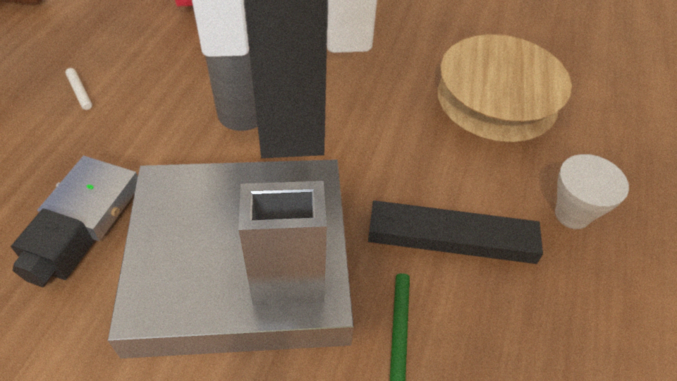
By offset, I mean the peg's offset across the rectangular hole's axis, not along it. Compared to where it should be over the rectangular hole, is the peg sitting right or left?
right

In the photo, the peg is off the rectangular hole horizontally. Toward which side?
The right side

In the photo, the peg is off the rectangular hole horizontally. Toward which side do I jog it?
The left side
